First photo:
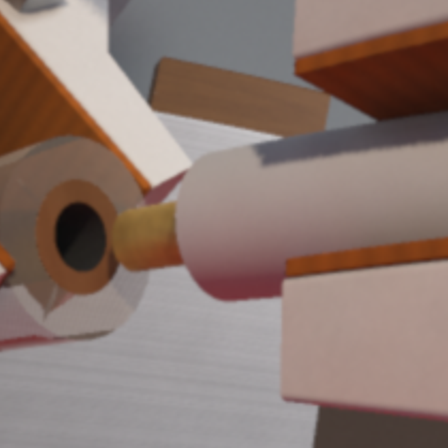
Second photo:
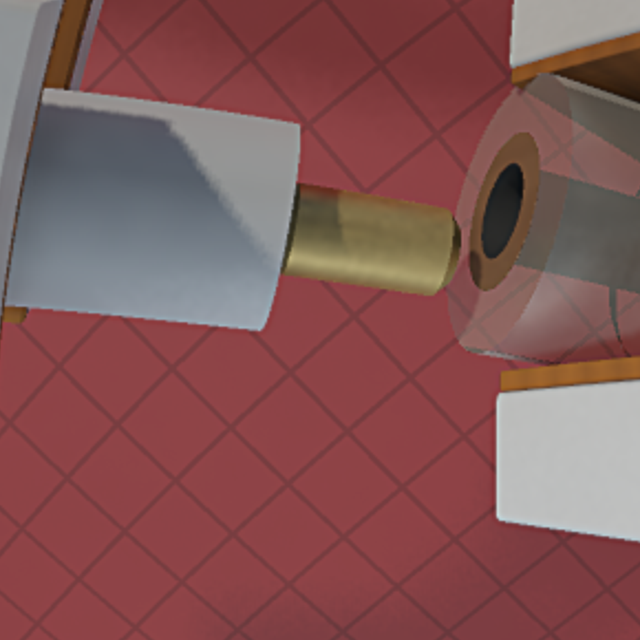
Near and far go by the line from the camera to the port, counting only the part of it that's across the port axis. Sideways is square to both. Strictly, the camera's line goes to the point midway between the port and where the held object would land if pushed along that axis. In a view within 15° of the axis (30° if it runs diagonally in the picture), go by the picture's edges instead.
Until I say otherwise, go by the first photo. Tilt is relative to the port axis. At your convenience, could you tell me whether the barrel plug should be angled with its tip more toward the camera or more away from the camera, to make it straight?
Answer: Away
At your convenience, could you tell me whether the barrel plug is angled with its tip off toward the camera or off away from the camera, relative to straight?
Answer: Toward
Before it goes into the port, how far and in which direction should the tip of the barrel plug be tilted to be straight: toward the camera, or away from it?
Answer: 2° away from the camera
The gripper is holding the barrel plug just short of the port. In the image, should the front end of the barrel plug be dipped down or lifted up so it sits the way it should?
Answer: down
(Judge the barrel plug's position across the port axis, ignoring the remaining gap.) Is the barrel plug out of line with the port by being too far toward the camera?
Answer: No
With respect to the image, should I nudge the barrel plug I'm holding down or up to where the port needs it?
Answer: up
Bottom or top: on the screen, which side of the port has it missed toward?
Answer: bottom
